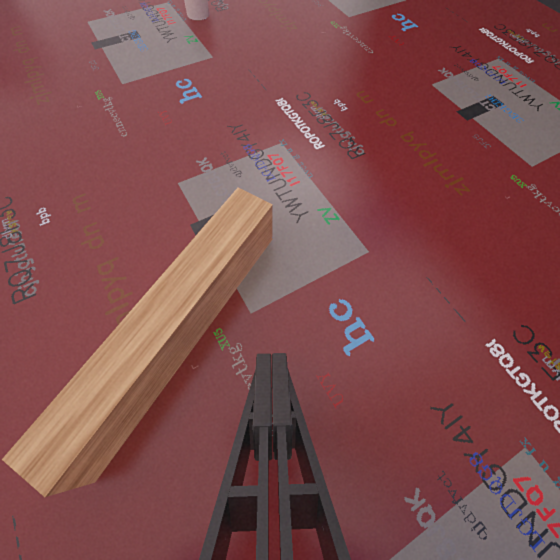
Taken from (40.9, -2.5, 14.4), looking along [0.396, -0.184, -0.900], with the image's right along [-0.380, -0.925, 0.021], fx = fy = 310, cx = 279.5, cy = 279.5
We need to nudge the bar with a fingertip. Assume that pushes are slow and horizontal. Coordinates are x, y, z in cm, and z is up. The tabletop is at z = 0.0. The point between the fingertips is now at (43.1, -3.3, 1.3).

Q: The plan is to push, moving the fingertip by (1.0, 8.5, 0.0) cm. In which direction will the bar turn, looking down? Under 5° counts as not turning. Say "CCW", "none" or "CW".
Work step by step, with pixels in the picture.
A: The push goes from (271, 369) to (49, 431).
In the picture, it goes mostly left.
The center of mass is at (173, 319).
The push's line passes below the center of mass.
Pushing left, below the center of mass, turns it clockwise.
Answer: CW
